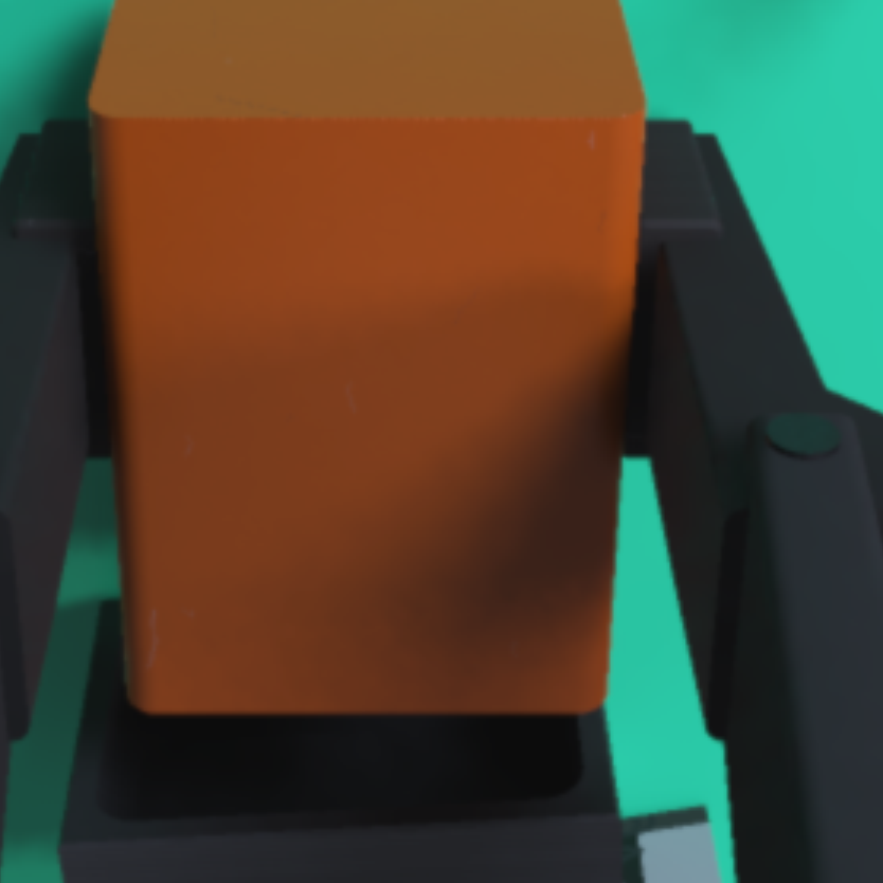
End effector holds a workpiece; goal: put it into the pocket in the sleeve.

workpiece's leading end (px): (367, 611)
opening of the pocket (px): (340, 698)
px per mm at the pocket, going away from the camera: 7.4
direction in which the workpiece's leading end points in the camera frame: [0.00, 0.88, 0.47]
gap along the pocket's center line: 9.0 mm
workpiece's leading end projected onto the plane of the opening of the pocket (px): (374, 692)

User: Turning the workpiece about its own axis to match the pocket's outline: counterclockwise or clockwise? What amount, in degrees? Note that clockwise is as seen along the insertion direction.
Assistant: 0.0°

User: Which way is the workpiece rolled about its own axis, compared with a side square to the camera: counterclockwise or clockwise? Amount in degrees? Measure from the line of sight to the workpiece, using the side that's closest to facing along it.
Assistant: 0.0°

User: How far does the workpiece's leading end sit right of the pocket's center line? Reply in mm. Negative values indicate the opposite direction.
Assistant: 3.1

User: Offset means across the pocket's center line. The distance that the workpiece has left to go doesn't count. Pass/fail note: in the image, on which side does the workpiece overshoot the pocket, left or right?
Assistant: Right

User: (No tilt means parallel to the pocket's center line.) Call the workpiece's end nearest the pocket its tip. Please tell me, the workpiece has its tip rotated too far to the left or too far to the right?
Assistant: Too far to the left.
